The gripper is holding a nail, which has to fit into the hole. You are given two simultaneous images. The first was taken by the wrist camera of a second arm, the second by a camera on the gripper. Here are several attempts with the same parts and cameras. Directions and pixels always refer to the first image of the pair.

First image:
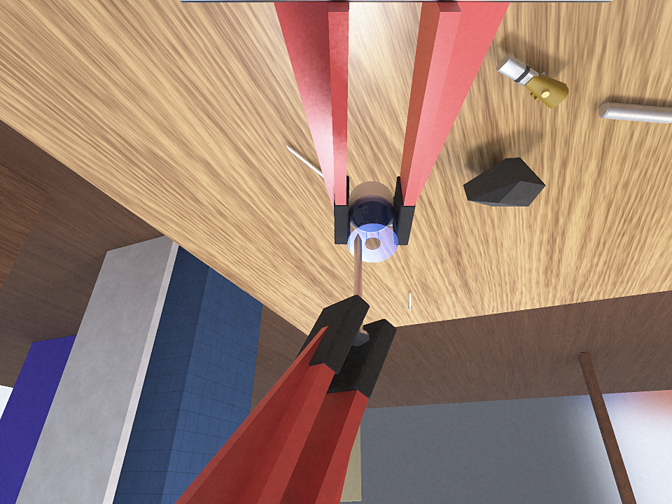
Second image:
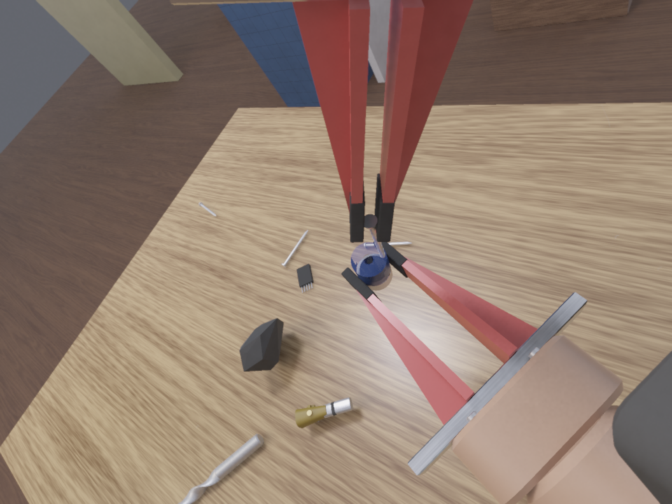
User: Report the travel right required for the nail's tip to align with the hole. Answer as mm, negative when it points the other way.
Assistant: 5
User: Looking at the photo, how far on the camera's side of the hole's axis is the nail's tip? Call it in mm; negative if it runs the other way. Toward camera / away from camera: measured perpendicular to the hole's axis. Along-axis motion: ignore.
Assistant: 5
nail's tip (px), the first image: (357, 233)
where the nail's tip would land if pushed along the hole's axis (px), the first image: (357, 232)

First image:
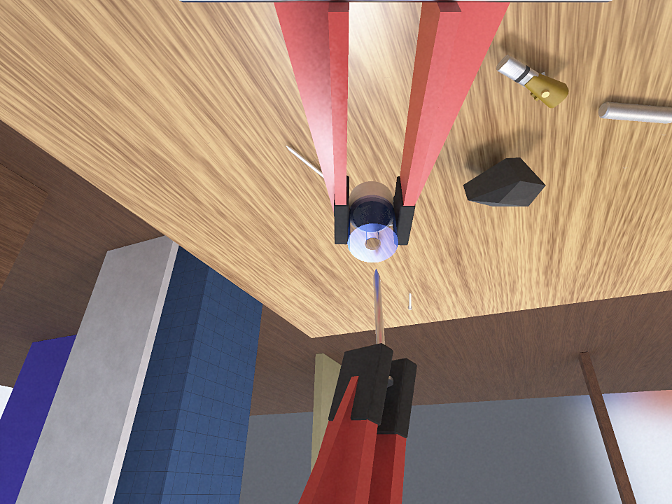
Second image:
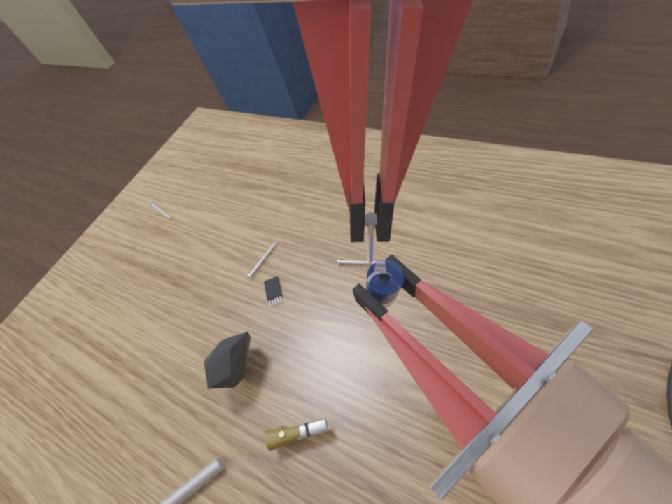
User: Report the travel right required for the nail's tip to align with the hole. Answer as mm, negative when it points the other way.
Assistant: -1
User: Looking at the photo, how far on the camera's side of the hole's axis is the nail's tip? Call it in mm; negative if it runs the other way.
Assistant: -9
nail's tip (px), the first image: (376, 269)
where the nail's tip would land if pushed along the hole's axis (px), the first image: (375, 262)

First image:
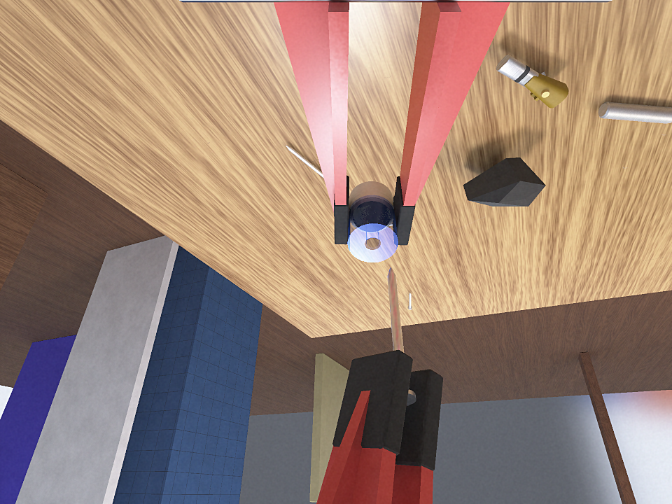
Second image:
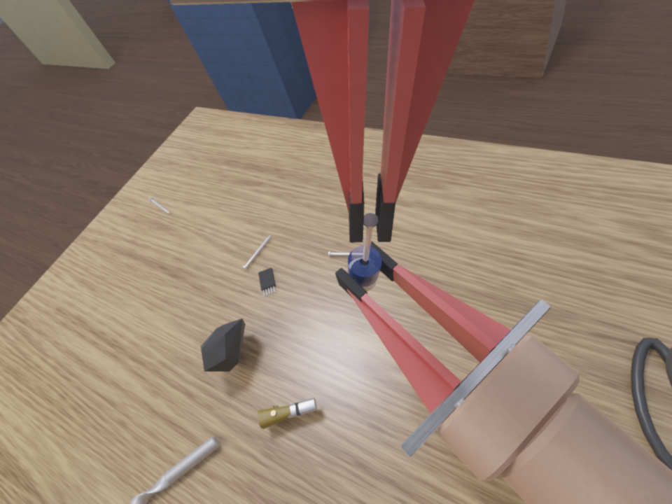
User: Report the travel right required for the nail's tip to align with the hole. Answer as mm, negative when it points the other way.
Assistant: -5
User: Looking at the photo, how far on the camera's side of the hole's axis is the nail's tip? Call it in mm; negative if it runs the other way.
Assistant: 4
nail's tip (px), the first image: (390, 267)
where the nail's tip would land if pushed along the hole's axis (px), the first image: (387, 233)

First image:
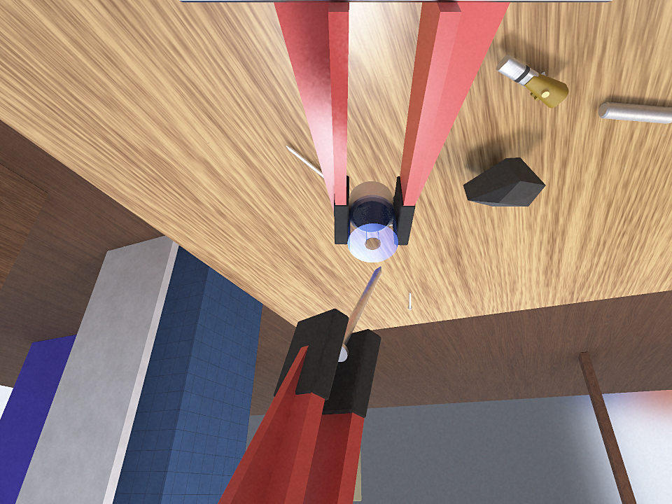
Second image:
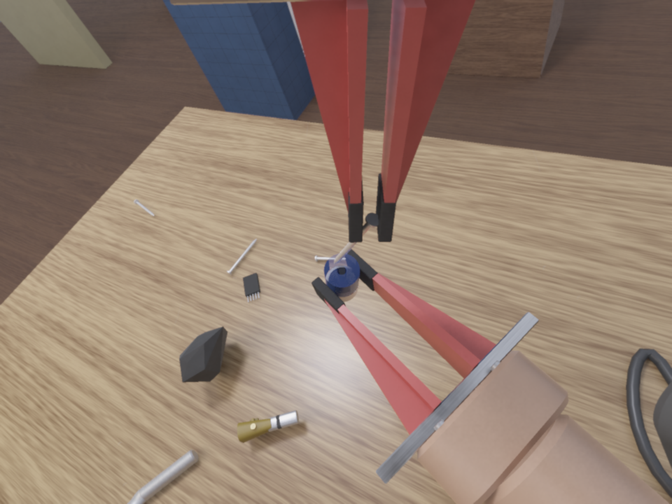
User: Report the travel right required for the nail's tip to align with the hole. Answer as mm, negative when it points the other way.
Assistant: -2
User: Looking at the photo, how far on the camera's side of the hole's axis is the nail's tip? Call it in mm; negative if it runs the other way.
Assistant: -3
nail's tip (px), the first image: (380, 266)
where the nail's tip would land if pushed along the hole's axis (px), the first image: (379, 249)

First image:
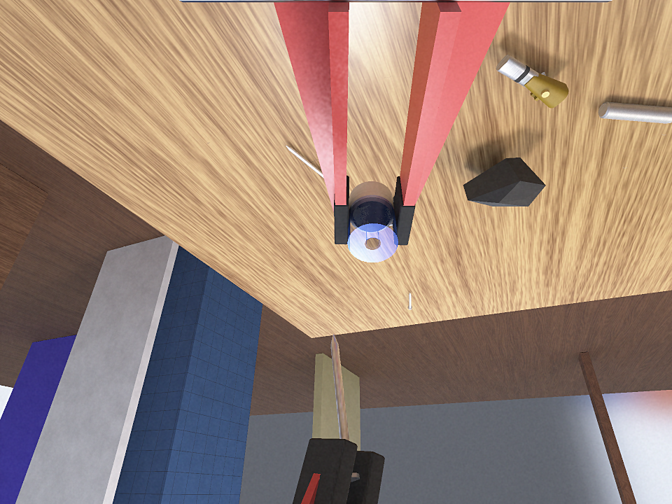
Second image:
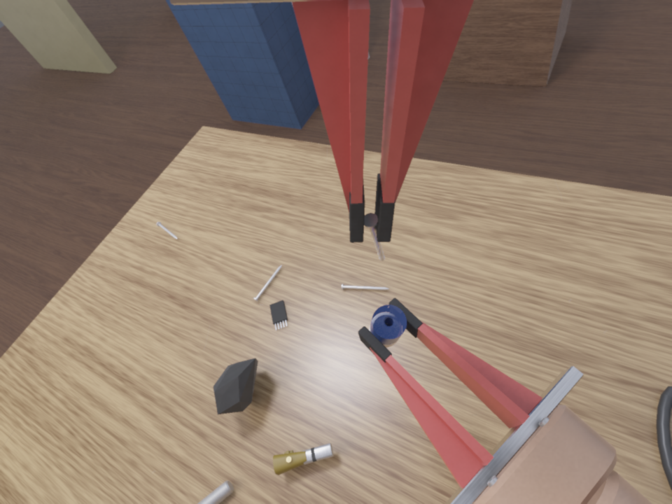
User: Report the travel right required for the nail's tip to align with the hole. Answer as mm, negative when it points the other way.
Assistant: 13
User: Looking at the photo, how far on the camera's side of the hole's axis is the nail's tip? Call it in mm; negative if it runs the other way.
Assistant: -20
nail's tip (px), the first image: (333, 334)
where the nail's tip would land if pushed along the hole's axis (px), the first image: (336, 284)

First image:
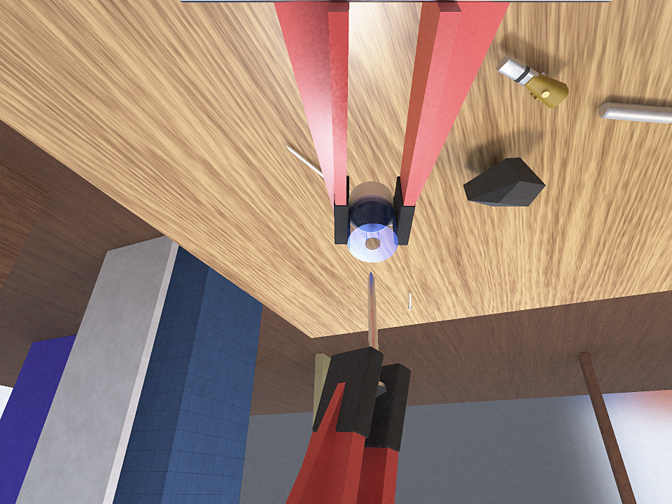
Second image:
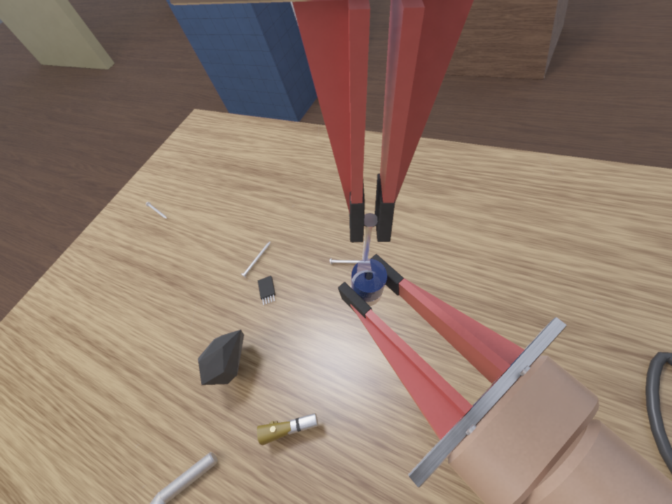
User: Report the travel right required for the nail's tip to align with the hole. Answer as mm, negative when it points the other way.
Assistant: 1
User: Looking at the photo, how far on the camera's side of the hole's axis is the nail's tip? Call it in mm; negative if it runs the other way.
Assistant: -4
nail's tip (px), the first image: (370, 272)
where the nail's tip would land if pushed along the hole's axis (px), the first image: (370, 253)
